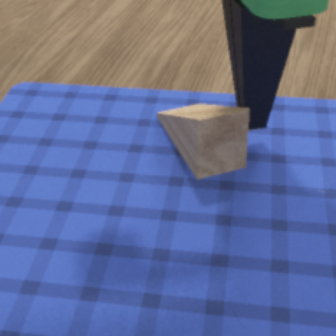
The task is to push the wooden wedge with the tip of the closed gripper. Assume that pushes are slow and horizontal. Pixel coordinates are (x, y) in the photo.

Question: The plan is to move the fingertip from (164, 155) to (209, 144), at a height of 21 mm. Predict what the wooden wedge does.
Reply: It slides, and turns counterclockwise by about 25° (seen from above).

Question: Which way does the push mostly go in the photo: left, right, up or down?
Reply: right
